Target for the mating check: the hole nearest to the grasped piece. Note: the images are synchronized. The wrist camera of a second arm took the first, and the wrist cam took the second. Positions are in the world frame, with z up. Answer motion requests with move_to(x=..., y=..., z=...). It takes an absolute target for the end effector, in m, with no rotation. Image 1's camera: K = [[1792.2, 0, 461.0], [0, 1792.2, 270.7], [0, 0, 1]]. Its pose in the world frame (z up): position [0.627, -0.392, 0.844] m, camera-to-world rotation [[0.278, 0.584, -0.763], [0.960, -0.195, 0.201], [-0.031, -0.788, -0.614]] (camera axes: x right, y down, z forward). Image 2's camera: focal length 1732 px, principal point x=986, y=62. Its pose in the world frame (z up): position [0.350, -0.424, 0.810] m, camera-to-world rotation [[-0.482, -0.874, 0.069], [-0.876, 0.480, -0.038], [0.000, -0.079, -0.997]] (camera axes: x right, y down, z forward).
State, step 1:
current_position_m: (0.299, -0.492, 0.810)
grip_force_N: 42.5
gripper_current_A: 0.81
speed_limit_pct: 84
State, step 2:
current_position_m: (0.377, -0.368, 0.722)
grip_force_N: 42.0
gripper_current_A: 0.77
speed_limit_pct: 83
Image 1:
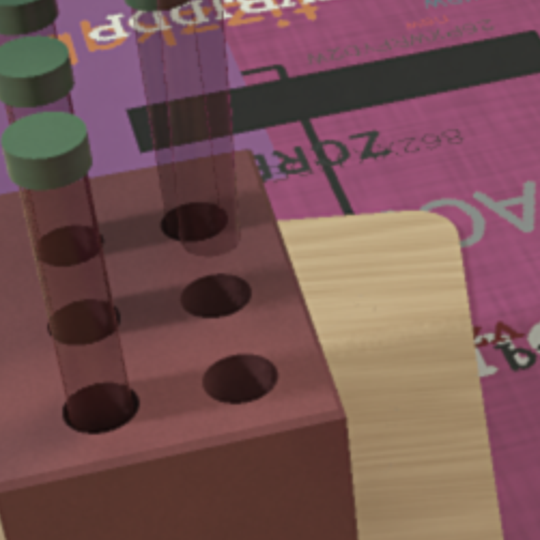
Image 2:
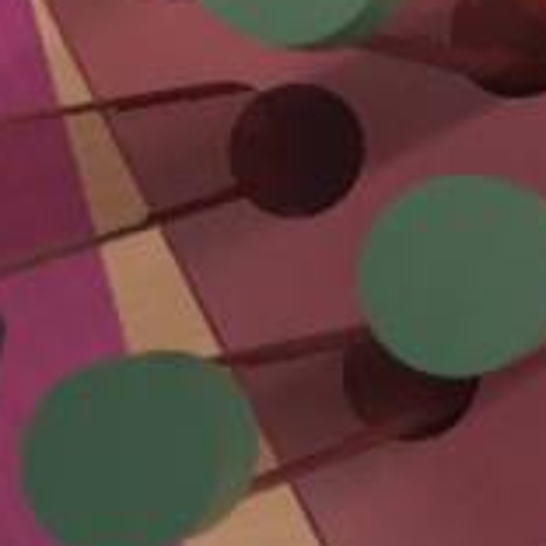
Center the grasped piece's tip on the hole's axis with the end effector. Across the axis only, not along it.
move_to(x=0.376, y=-0.368, z=0.722)
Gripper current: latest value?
0.77 A
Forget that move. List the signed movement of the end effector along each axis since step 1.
(0.078, 0.124, -0.088)
